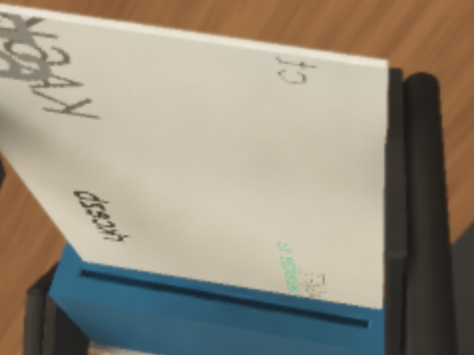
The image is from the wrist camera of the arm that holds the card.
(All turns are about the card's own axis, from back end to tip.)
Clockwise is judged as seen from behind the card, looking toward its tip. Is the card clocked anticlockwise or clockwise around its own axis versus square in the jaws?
clockwise
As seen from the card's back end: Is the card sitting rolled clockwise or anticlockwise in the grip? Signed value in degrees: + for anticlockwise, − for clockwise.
-9.3
